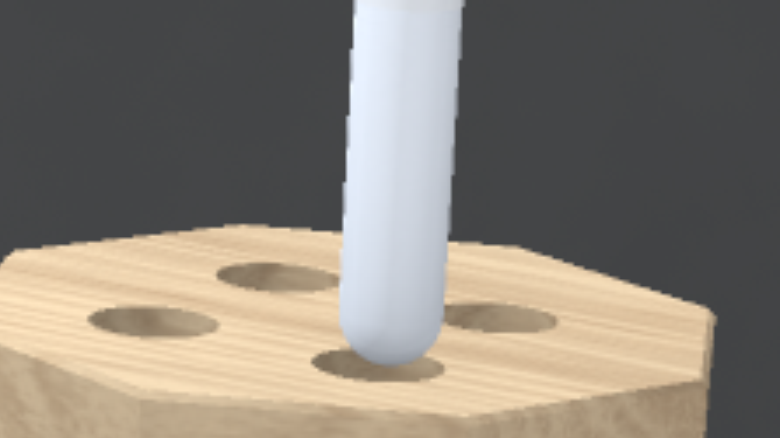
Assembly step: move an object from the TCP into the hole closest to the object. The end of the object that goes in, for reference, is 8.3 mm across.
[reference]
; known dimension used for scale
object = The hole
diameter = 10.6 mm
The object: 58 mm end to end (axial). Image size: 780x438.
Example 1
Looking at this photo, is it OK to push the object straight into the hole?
Yes. It's lined up and straight, so guide it straight in.
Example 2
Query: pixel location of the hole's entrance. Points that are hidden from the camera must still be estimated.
(378, 365)
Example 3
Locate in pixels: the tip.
(388, 363)
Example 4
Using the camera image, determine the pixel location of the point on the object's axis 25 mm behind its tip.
(406, 48)
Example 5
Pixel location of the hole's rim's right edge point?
(445, 369)
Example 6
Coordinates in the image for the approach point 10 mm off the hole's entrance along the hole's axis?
(385, 240)
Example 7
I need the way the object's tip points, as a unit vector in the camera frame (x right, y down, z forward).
[-0.07, 0.95, 0.31]
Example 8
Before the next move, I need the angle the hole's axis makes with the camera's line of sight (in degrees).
76°
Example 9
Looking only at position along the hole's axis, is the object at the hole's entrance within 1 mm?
yes
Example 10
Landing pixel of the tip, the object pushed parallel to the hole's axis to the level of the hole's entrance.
(388, 365)
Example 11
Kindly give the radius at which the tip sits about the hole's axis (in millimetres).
0.8 mm
